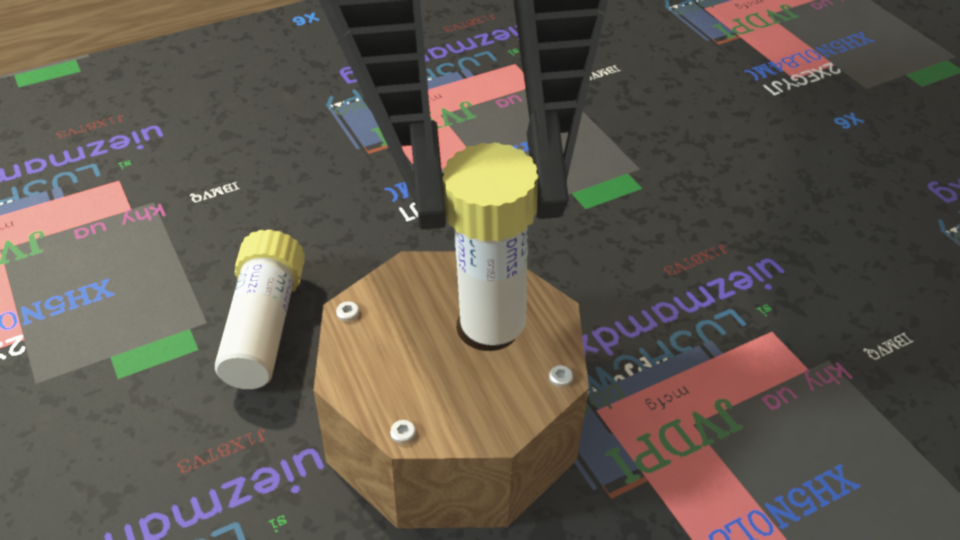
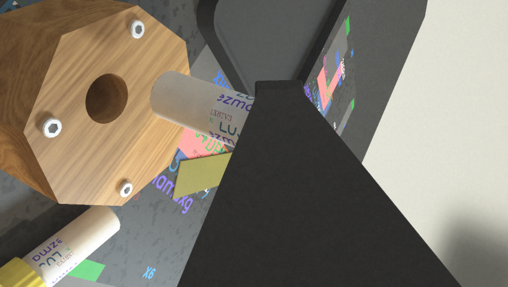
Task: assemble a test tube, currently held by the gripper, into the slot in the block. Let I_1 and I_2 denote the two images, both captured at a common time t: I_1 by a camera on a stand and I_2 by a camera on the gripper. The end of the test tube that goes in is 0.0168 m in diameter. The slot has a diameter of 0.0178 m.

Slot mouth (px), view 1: (488, 326)
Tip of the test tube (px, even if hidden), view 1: (493, 321)
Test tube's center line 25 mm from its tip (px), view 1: (491, 253)
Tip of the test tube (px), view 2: (165, 93)
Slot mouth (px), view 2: (107, 98)
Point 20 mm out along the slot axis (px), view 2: (150, 114)
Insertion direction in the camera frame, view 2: [-0.85, -0.30, 0.43]
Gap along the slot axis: 15.7 mm
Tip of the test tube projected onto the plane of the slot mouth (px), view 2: (133, 82)
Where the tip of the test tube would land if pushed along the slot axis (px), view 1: (491, 359)
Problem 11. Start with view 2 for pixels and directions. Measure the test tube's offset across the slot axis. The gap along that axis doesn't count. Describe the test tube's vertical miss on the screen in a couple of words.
Too far up
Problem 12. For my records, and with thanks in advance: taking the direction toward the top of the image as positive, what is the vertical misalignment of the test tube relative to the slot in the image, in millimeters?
+8.4 mm
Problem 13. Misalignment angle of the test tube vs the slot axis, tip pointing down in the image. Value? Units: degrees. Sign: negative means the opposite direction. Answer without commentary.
-1
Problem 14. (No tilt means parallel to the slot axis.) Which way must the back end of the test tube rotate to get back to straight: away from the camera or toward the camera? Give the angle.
Toward the camera, 2°
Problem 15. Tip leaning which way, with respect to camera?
Toward the camera.
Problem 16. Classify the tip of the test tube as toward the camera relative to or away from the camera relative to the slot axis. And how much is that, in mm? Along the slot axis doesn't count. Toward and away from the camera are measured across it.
Away, 8.5 mm
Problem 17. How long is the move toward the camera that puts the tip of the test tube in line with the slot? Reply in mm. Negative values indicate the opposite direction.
8.5
